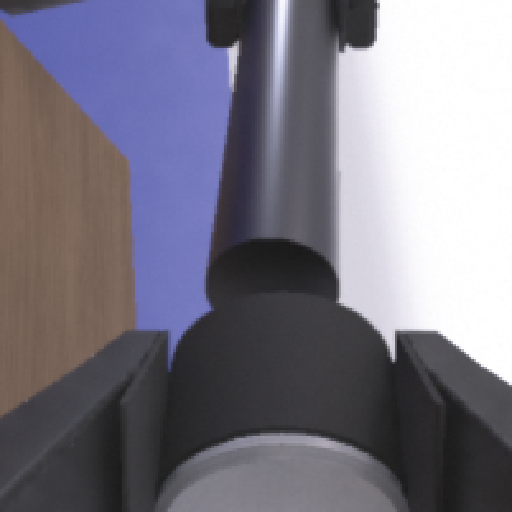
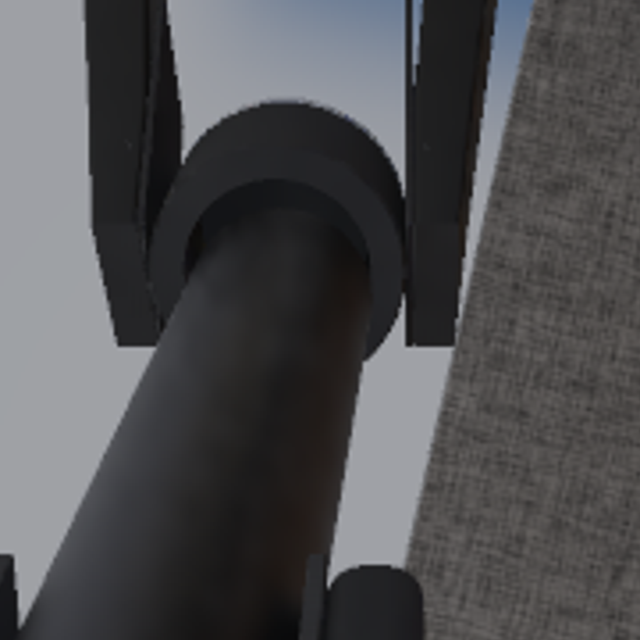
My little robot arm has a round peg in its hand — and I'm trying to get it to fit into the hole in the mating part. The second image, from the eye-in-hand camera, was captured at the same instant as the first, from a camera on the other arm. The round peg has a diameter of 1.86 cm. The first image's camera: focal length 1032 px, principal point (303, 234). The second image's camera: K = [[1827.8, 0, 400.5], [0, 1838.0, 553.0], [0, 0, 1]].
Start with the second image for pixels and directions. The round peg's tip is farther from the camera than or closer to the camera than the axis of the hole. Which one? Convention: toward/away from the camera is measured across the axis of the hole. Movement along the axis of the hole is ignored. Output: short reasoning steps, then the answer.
The second image: tip at (281, 298), hole at (277, 272)
The first image: tip at (272, 290), hole at (282, 371)
Let g be the gap along the axis, d the offset away from the second image's camera, and s the offset to the right in the second image
s ≈ 1.0 mm
In the second image it looks 2.4 mm out along the axis: 0.29 g + 0.96 d - 0.01 s = 2.4
In the first image it looks 11.1 mm out along the axis: 0.73 g - 0.67 d - 0.15 s = 11.1
Solving: g = 13.9 mm, d = -1.7 mm
Final answer: closer
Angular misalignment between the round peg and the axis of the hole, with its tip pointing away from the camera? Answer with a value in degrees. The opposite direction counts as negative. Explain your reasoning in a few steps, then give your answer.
If it were straight, the round peg would be seen about 18° from end-on
It's seen about 18° from end-on
Its tail end leans 18 - 18 = 0°
Final answer: 0
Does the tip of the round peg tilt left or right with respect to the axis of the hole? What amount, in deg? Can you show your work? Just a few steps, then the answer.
Tip at (281, 298)
50 mm back along its center line: (219, 495)
If it were straight, that would be at (243, 494)
The difference has a component of 23.6 px left
At about 12.99 px/mm, that's 23.6 / 12.99 = 1.8 mm
Its tail end leans asin(1.8 / 50) = 2° that way, so its tip points right
Final answer: 2 deg right
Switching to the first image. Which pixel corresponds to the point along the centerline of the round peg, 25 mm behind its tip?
(279, 182)
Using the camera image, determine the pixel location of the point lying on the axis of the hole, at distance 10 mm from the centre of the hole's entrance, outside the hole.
(282, 317)
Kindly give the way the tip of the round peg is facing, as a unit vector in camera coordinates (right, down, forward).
[-0.02, 0.63, -0.78]
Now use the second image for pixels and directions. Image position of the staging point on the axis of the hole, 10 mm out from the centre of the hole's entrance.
(271, 300)
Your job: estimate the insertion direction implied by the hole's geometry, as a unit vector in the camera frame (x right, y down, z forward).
[0.00, -0.43, 0.90]
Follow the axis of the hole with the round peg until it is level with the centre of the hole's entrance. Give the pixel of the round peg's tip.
(289, 259)
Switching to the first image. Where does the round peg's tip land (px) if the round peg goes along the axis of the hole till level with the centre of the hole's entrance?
(271, 364)
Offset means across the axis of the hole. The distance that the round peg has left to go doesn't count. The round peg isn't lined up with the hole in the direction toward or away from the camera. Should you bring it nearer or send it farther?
Farther
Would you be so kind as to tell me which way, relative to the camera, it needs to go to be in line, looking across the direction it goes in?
Away from the camera
